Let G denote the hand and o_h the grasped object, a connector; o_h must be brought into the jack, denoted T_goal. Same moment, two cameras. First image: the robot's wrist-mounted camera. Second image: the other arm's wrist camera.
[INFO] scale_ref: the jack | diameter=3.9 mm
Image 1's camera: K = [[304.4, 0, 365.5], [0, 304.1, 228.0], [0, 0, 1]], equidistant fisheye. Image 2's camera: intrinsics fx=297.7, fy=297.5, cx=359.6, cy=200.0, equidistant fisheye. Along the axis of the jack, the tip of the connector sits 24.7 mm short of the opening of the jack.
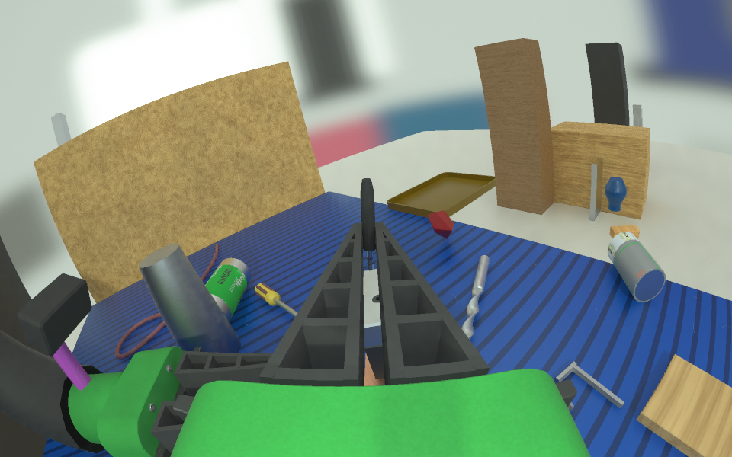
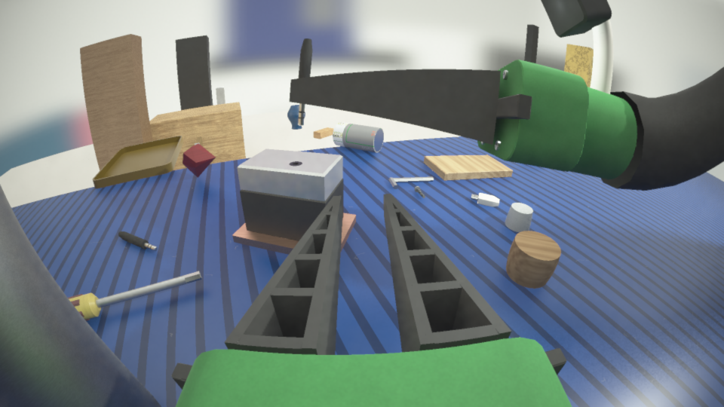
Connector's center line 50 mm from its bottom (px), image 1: x=366, y=185
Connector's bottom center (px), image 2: x=300, y=125
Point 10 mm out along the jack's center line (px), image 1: x=375, y=285
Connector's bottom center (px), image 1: x=370, y=269

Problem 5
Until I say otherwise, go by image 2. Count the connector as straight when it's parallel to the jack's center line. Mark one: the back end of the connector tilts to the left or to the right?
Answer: right
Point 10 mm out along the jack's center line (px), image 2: x=294, y=148
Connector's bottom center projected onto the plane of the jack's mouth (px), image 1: x=379, y=302
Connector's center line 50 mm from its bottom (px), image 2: x=307, y=44
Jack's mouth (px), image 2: x=295, y=163
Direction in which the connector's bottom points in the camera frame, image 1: [0.04, 0.91, 0.42]
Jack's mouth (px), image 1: x=378, y=298

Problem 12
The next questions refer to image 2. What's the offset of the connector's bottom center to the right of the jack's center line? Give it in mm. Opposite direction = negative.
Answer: 4

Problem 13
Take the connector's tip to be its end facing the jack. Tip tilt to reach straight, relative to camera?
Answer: 10° away from the camera.

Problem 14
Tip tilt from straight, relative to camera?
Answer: 10° toward the camera.
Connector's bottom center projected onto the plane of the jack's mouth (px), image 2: x=302, y=164

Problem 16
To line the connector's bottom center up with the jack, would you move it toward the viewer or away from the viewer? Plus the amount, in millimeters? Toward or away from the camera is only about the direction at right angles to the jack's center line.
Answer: Away, 1 mm

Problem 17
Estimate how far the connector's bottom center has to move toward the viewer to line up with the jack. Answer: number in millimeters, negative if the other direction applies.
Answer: -1
